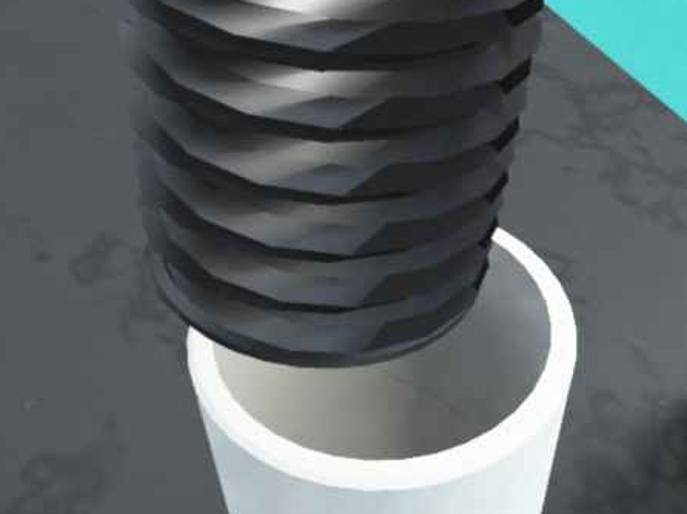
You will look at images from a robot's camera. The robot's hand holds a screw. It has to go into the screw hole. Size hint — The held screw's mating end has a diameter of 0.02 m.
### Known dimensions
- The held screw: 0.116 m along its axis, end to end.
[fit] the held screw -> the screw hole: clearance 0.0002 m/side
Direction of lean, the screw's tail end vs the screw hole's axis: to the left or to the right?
Right

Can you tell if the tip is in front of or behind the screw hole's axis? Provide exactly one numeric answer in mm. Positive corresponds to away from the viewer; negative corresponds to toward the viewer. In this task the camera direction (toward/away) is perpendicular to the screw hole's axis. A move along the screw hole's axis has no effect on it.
2

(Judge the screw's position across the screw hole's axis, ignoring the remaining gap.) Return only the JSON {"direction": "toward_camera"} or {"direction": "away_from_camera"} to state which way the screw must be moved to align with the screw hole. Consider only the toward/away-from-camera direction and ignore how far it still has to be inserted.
{"direction": "toward_camera"}

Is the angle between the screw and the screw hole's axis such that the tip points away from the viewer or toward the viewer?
Toward

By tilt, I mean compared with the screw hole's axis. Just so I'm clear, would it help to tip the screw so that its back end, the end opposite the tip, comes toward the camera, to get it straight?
Yes
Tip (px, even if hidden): (319, 254)
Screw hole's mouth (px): (381, 318)
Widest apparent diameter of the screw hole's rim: 339 px
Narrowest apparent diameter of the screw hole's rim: 249 px
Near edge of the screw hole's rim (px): (394, 460)
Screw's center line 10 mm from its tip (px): (328, 102)
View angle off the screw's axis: 50 degrees
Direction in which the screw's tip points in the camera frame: [-0.10, 0.73, 0.67]
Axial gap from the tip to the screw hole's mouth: 4 mm
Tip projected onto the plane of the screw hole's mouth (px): (324, 301)
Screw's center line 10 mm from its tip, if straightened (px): (306, 108)
